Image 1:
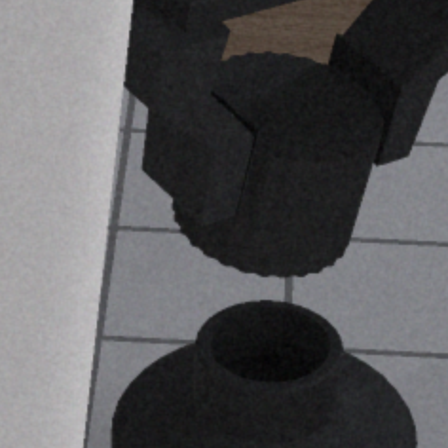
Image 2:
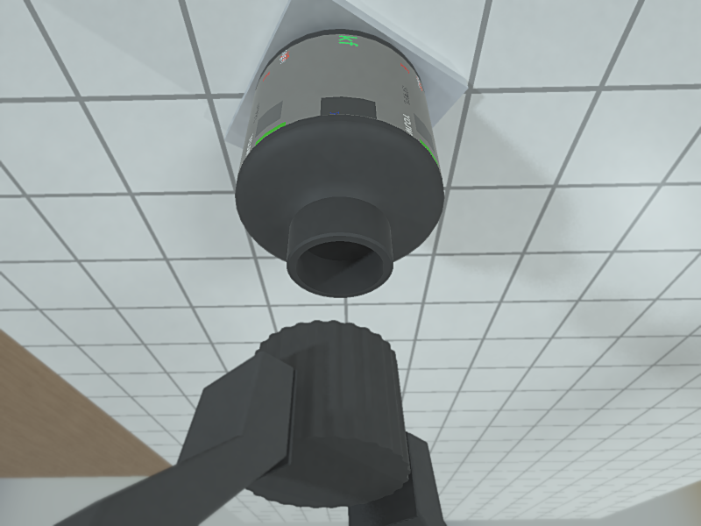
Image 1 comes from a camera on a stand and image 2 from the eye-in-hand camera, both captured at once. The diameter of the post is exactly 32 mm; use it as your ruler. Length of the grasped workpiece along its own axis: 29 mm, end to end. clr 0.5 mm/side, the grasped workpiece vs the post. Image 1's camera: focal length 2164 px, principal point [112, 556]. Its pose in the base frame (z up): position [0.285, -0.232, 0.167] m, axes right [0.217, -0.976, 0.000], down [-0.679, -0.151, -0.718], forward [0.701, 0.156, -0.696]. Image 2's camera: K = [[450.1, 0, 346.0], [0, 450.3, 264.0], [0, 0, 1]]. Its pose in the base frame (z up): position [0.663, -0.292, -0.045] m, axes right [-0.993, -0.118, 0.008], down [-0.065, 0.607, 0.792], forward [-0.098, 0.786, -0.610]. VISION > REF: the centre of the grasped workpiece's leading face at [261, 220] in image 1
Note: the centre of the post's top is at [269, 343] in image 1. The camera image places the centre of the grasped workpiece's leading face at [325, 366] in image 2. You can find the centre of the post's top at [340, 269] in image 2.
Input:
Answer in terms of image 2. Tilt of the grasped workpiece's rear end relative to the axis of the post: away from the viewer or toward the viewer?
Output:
Toward
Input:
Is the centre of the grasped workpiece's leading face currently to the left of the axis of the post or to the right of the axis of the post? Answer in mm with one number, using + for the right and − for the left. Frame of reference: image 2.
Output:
-4
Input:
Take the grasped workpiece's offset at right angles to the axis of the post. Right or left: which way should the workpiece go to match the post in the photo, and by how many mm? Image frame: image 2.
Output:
Right, 4 mm
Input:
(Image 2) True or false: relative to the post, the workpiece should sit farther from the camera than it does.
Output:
False
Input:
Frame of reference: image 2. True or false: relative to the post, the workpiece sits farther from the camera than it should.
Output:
True
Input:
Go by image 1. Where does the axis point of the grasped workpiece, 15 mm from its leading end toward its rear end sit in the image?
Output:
[276, 161]
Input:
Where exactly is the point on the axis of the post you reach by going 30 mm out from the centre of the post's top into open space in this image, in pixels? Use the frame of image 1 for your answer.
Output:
[276, 229]
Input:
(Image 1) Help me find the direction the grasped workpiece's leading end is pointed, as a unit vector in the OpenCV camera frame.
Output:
[-0.16, 0.69, 0.71]
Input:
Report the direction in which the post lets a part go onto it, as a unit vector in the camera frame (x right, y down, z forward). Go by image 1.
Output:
[0.00, 0.72, 0.70]
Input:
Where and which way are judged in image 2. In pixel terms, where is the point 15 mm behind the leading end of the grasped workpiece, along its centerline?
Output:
[324, 419]
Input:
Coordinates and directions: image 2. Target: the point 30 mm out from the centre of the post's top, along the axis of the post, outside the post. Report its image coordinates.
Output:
[339, 362]
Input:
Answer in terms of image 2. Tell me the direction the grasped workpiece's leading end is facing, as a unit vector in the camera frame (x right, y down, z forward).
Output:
[-0.02, -0.68, 0.73]
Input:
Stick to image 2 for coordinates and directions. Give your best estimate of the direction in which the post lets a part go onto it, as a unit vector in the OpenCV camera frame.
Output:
[-0.01, -0.79, 0.61]
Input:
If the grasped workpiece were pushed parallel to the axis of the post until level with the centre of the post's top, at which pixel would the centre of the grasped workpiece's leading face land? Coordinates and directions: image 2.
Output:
[327, 276]
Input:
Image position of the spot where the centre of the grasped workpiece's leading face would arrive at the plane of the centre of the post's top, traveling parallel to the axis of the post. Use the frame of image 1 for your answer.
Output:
[254, 331]
